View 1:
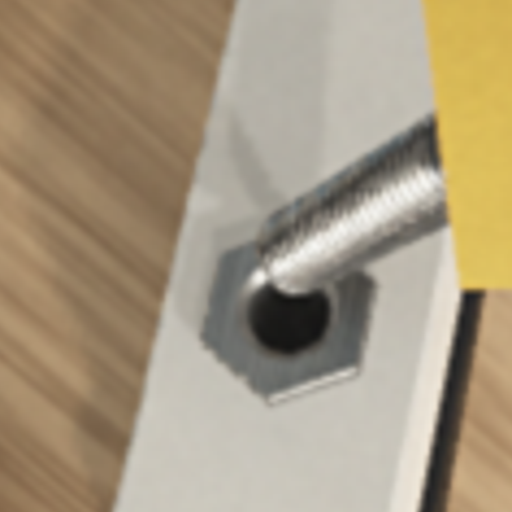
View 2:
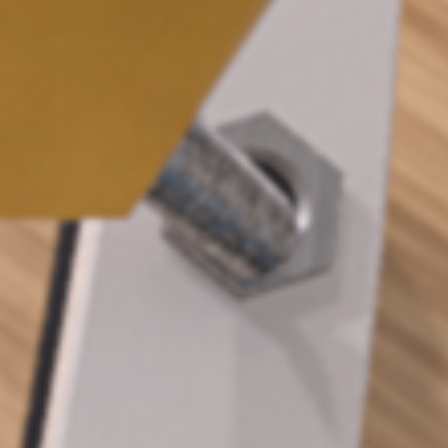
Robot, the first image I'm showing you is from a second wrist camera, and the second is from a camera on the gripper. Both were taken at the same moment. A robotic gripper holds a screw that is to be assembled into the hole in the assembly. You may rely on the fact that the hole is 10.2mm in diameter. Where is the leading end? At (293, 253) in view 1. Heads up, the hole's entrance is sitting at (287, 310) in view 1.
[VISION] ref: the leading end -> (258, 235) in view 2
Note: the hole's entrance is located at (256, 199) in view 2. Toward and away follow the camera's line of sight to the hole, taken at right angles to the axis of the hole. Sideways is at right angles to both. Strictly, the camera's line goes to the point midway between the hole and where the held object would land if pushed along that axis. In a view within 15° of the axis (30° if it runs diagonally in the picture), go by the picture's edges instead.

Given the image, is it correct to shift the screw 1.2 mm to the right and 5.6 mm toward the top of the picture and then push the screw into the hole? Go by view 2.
Not yet. Swing the screw's back end 34 degrees to the right and 4 degrees toward the bottom of the picture, pivoting on its leading end. Then make that move, and slide it straight in.
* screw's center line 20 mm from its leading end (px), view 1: (376, 206)
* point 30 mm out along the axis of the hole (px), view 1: (238, 213)
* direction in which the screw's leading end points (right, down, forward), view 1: [-0.53, 0.08, 0.84]
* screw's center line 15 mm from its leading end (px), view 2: (202, 186)
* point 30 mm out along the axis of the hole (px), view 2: (327, 90)
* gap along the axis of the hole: 4.1 mm
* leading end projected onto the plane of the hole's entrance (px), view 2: (249, 246)
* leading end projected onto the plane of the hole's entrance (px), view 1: (298, 265)
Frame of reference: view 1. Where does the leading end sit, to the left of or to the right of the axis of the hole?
right
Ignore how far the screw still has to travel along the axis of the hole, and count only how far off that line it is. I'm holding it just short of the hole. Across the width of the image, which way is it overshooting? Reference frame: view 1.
To the right.
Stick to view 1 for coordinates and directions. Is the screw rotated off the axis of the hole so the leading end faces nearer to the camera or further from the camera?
further
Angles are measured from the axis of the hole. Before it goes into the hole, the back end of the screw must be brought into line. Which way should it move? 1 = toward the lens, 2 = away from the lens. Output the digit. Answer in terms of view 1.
2
